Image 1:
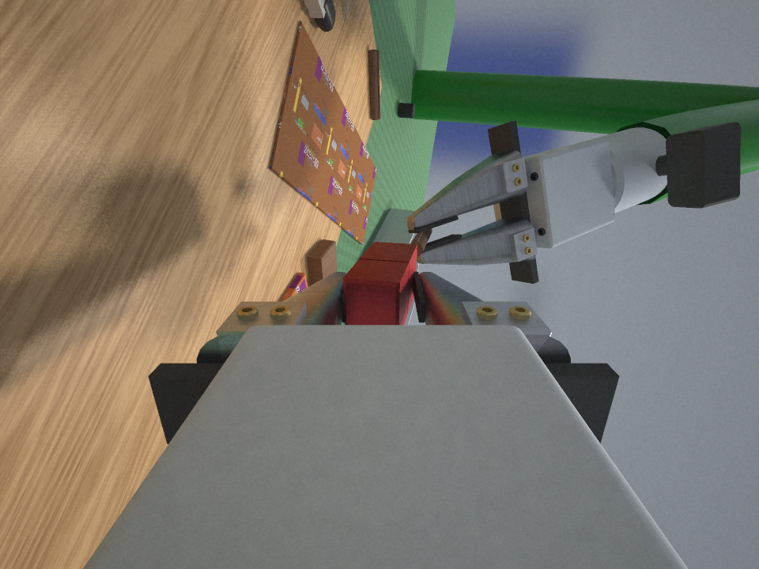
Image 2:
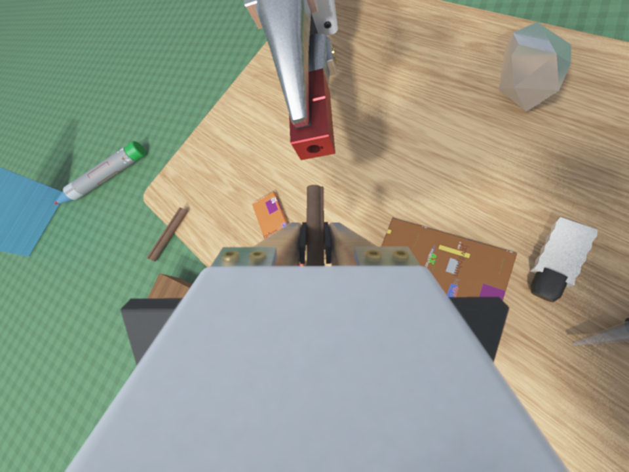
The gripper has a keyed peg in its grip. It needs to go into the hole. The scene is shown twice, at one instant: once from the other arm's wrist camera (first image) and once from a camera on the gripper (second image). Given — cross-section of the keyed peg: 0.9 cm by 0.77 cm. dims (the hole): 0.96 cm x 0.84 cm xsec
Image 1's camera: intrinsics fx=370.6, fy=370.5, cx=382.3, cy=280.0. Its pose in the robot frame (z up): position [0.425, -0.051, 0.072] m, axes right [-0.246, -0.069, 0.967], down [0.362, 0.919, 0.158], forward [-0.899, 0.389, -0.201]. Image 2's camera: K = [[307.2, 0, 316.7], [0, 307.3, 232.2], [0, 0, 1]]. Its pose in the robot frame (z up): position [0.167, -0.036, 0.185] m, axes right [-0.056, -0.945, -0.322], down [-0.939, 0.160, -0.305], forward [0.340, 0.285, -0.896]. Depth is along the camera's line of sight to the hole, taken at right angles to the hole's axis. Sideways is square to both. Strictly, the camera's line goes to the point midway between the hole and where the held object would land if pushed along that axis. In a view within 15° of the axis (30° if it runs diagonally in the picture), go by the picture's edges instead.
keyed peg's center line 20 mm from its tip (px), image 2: (314, 223)
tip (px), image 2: (313, 187)
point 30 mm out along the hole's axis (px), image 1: (405, 247)
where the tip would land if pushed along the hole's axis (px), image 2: (311, 143)
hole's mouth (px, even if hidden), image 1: (395, 266)
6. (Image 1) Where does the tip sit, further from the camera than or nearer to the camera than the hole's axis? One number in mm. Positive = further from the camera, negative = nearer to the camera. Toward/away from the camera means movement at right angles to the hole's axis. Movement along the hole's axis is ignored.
-2
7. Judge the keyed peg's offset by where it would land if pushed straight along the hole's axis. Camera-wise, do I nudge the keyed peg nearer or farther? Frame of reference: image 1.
farther
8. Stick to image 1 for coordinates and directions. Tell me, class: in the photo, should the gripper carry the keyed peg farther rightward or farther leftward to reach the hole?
It should carry it farther leftward.
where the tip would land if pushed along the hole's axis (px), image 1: (407, 266)
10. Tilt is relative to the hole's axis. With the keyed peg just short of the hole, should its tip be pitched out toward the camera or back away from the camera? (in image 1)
Back away from the camera
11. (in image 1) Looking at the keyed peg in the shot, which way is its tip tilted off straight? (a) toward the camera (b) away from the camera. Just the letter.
a
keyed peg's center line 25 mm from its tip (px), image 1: (421, 239)
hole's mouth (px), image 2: (313, 149)
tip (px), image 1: (415, 249)
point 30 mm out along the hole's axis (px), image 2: (316, 197)
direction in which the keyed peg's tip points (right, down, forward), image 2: [0.00, -0.96, 0.29]
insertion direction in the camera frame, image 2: [-0.06, -0.95, 0.30]
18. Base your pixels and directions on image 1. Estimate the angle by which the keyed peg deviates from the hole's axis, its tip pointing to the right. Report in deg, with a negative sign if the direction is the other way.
-2
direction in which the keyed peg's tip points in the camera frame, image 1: [-0.21, 0.31, -0.93]
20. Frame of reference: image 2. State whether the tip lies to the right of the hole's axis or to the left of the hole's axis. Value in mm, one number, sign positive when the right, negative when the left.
-1
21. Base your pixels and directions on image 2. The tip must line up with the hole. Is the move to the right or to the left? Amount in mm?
1 mm right
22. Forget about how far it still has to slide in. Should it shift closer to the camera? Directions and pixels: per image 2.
No
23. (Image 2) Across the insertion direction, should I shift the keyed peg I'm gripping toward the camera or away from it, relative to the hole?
I should shift it away from the camera.
